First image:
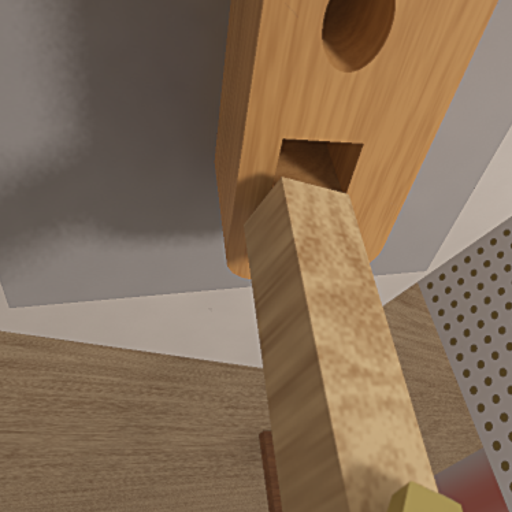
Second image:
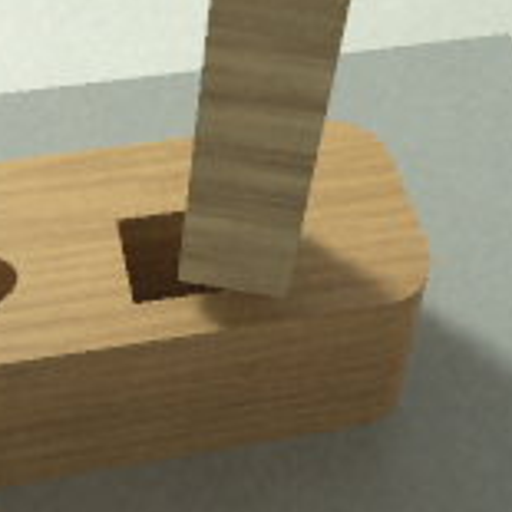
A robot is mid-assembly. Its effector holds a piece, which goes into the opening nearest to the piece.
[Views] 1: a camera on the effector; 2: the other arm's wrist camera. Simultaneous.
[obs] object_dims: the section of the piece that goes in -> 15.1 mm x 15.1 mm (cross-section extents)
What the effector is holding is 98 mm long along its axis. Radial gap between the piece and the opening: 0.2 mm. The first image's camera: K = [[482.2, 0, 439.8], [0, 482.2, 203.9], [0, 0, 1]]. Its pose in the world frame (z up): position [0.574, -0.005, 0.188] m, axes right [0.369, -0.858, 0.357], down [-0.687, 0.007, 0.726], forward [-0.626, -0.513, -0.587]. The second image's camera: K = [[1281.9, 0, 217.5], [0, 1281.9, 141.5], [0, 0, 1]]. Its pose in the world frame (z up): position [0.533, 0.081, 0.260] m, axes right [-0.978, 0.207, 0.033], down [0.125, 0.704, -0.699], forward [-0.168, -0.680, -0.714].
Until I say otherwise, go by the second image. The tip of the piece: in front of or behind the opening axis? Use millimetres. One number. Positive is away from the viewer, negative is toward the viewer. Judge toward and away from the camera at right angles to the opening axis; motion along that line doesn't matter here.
-1

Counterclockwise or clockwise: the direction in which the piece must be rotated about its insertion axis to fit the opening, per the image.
counterclockwise

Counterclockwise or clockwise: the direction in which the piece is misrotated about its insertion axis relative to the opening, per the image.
clockwise

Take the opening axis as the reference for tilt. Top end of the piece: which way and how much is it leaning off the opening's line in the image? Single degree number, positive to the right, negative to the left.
4°

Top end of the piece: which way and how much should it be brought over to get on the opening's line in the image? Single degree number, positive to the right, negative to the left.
-4°

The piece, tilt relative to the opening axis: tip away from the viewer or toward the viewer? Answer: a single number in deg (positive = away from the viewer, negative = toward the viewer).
-1

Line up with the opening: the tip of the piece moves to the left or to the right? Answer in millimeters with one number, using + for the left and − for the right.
8

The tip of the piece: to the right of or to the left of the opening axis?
right

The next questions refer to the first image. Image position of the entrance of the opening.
(316, 171)

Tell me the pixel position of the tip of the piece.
(296, 208)

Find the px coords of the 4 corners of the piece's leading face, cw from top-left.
(281, 175), (348, 193), (310, 235), (243, 223)

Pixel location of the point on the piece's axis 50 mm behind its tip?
(355, 475)

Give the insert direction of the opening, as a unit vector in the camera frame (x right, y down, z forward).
[-0.36, -0.73, 0.59]

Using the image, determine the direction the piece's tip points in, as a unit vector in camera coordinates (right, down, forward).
[-0.33, -0.77, 0.55]

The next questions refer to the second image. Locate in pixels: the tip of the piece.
(238, 249)

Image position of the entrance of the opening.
(178, 253)

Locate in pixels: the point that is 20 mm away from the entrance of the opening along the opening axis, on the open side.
(180, 155)

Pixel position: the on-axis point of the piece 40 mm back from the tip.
(273, 31)

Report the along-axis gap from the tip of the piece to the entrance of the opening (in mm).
2 mm

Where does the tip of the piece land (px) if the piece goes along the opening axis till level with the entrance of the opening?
(237, 260)

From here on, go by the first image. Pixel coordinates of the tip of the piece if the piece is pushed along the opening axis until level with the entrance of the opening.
(294, 199)

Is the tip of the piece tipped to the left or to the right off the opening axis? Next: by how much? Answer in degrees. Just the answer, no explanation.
right, 1 degree

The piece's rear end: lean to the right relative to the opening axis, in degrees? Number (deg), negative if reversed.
-1
